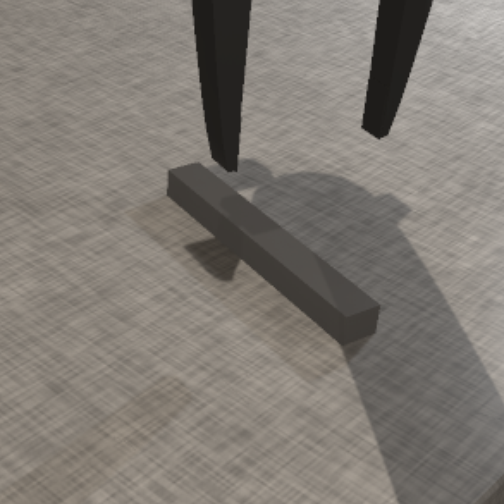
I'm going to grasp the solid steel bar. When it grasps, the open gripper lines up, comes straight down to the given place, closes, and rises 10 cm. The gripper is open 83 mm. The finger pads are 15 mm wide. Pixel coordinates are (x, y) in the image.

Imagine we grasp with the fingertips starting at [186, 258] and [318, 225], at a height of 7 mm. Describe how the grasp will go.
It's held firmly, and lifts cleanly.
